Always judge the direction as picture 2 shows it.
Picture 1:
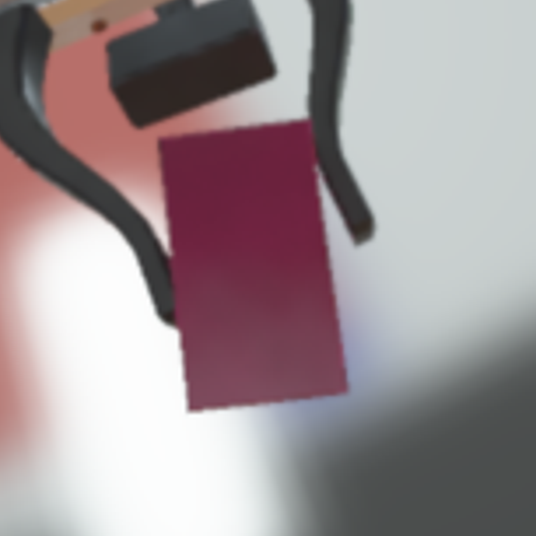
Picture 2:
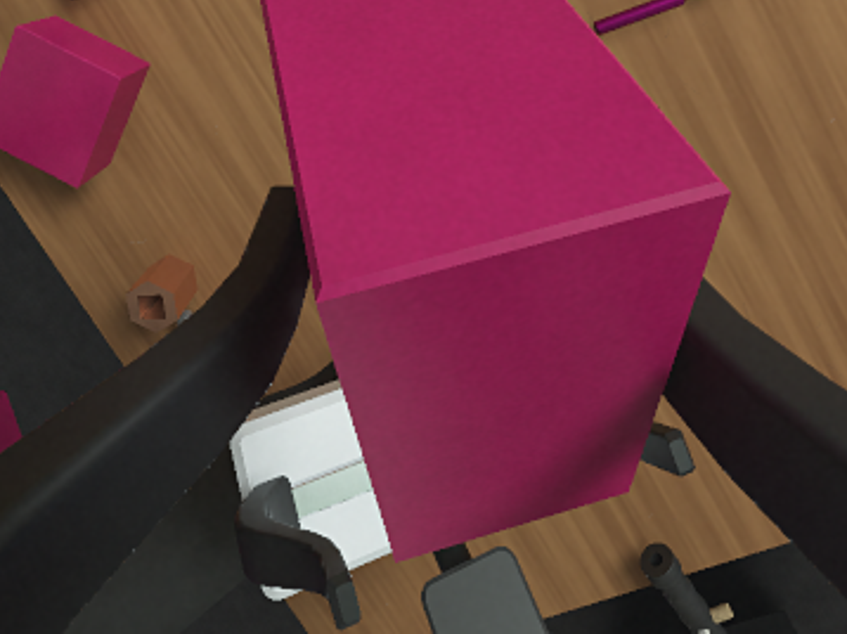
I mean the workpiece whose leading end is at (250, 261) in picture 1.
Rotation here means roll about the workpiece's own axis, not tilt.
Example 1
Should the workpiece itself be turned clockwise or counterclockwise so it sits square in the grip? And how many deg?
17° clockwise

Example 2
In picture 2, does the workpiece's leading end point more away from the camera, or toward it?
Away

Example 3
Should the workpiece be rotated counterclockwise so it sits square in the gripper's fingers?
No
